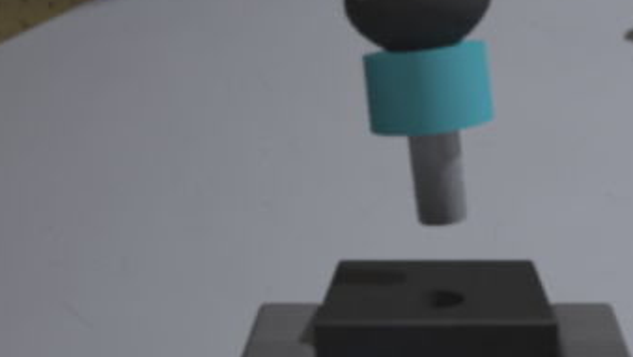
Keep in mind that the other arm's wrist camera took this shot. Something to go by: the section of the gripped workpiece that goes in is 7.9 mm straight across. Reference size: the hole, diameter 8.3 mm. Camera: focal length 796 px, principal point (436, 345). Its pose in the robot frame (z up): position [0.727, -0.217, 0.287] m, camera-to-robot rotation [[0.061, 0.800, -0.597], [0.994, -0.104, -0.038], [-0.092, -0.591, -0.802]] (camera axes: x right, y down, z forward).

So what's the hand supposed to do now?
Swing the gripped workpiece's tail end 6° right, pivoting on its tip. Move the gripped workpiece 0.9 mm left and 9.1 mm toward the camera. Then guide it straight in.
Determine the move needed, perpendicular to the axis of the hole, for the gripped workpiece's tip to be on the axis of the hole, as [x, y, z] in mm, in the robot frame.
[7.8, -0.9, 4.7]
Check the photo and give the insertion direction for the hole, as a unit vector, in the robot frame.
[0.51, -0.11, -0.85]
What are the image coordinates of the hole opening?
(437, 298)
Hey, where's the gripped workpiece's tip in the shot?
(442, 219)
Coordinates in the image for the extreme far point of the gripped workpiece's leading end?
(442, 212)
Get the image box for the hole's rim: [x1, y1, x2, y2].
[409, 290, 464, 308]
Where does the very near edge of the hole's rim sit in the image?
(437, 308)
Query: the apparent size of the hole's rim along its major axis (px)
55 px
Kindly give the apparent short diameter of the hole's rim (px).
18 px
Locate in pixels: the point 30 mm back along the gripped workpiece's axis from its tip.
(419, 13)
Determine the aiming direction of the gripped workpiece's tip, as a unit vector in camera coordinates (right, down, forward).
[0.11, 0.90, 0.41]
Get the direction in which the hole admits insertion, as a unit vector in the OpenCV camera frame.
[0.00, 0.92, 0.39]
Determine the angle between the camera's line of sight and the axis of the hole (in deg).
71°
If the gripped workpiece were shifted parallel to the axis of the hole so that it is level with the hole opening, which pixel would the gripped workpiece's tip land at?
(442, 280)
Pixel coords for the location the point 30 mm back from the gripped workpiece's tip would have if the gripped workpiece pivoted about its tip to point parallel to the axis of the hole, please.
(443, 12)
